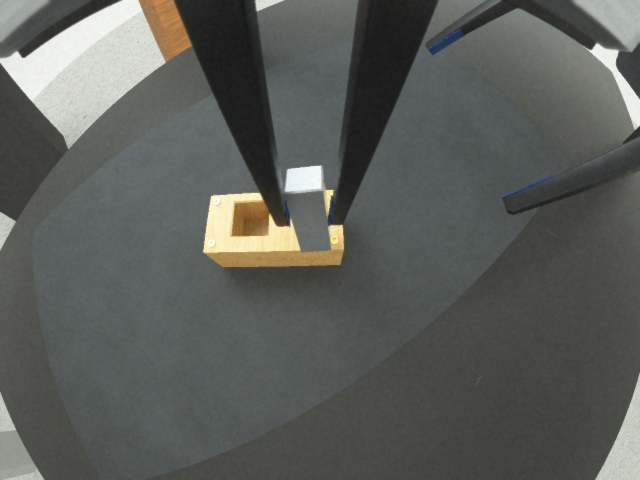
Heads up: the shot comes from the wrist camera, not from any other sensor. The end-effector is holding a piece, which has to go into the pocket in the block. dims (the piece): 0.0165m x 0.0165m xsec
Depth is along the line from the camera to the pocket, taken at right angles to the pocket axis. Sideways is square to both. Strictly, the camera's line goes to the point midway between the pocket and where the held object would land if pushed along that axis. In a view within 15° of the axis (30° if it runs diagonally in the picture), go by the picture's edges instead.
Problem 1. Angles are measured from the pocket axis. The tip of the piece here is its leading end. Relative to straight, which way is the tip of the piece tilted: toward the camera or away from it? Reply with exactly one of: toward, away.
toward

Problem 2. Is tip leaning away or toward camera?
toward

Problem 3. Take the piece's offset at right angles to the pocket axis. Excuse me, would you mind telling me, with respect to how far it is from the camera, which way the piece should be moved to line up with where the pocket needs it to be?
Farther from the camera

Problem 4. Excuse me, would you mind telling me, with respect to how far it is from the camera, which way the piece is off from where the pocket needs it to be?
Too near the camera

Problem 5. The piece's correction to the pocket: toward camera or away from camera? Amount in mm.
Away from camera, 31.2 mm.

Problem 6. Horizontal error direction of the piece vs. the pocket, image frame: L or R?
R

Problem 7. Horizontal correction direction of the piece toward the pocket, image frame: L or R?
L
